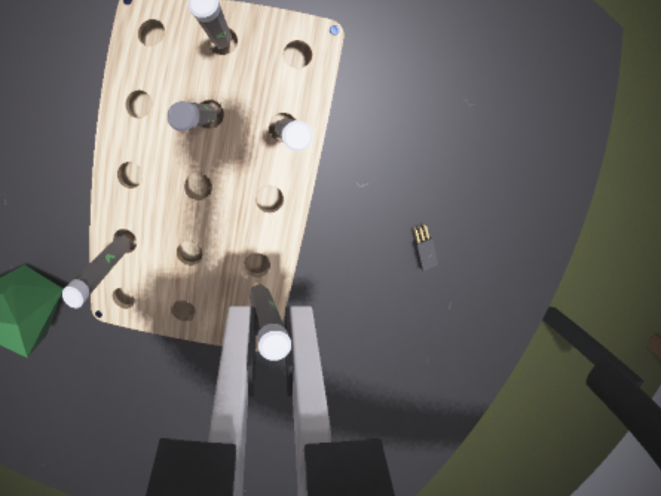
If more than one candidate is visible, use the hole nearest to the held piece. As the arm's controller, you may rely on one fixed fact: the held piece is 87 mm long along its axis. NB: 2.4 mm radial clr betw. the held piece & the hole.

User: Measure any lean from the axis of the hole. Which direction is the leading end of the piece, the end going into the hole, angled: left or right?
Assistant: left

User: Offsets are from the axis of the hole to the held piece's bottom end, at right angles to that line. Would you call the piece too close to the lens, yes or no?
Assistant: No

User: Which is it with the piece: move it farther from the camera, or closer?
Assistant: Move it closer to the camera, 5 mm.

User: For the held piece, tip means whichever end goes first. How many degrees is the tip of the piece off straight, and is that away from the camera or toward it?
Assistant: 14°, away from the camera

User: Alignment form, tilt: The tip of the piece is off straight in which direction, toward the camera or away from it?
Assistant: The tip is off straight by 14° away from the camera.

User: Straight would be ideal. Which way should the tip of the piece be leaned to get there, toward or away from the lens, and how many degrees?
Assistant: Toward the lens, 14°
